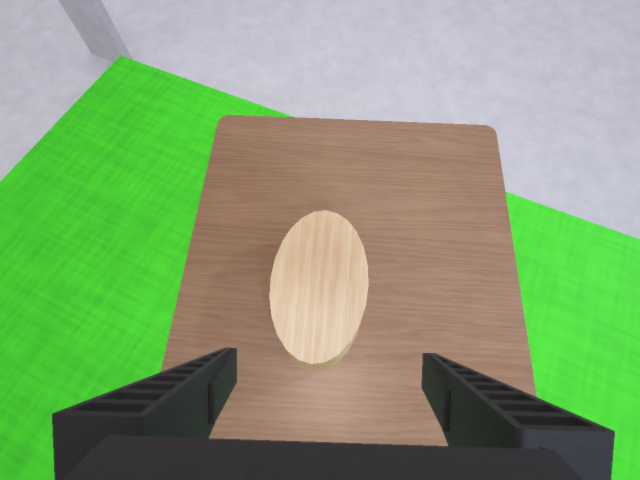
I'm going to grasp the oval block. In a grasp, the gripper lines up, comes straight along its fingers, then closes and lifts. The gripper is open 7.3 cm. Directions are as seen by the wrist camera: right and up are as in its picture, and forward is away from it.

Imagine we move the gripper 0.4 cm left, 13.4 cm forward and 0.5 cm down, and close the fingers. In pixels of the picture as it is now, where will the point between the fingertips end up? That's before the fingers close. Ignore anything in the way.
(319, 316)

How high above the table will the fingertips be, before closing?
0.8 cm

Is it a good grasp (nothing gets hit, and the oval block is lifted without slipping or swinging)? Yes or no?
Yes

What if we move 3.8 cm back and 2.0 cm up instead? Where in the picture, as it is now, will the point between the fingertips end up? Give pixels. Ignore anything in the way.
(331, 341)

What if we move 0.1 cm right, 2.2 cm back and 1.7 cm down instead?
(331, 437)

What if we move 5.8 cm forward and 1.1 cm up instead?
(326, 312)
